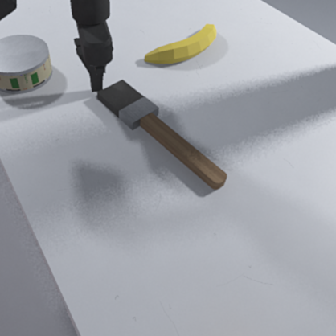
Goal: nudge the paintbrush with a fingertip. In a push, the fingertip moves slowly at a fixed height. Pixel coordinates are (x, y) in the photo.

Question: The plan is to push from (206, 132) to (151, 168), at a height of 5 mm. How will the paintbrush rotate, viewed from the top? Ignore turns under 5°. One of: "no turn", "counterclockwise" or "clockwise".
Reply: clockwise
